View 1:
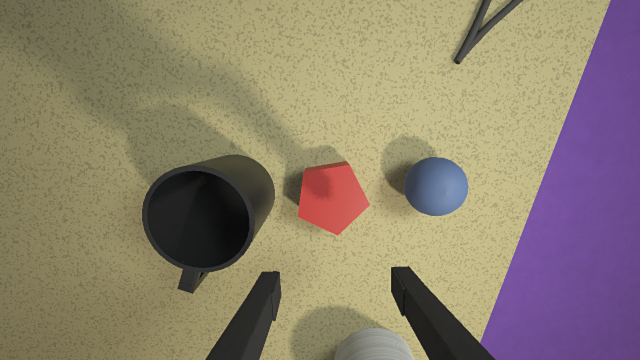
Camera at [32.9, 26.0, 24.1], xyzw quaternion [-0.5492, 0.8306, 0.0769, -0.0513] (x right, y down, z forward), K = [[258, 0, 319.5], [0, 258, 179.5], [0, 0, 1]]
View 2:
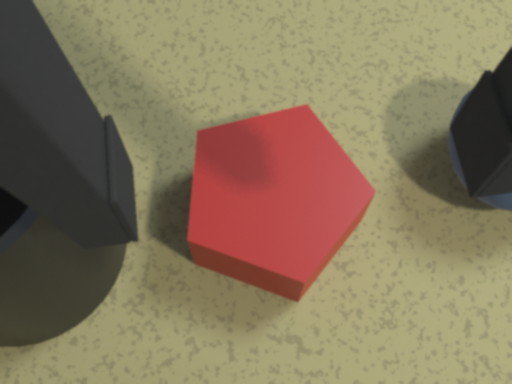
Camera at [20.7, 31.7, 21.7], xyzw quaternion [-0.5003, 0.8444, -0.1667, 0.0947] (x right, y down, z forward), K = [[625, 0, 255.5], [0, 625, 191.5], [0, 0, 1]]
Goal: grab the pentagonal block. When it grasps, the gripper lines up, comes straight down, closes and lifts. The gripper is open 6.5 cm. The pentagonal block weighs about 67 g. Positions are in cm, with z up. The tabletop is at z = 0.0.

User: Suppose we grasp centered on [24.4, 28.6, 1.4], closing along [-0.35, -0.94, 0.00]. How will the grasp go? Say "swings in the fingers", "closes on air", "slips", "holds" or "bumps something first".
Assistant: slips
